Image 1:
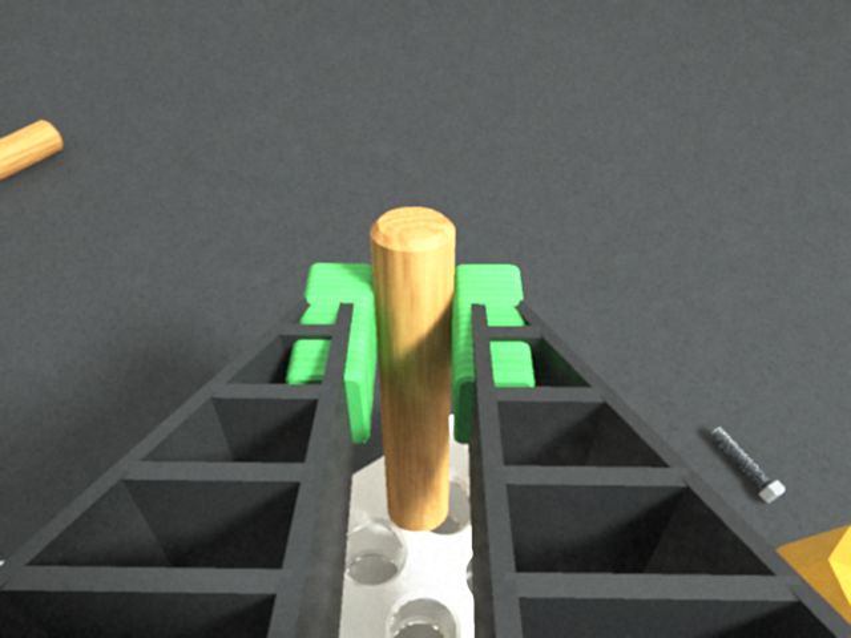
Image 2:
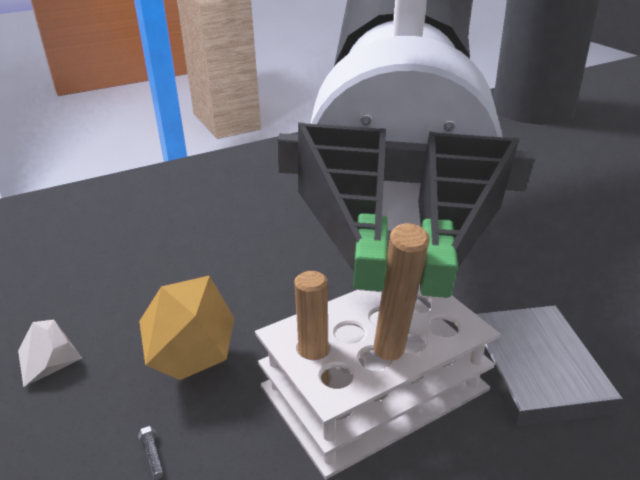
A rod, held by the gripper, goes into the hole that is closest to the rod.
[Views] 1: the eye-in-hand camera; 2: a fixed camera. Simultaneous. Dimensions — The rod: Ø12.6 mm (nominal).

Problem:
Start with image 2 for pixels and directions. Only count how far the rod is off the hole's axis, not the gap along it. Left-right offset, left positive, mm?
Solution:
-5.4 mm
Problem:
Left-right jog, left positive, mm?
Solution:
5.4 mm
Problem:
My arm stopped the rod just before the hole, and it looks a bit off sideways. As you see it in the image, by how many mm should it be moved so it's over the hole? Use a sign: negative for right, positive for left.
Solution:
+5.4 mm
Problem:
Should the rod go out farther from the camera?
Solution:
No
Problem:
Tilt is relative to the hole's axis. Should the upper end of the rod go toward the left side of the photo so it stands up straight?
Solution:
Yes
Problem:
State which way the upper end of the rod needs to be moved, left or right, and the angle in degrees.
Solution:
Left, 4 degrees
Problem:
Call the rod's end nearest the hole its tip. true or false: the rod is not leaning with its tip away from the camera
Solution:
false
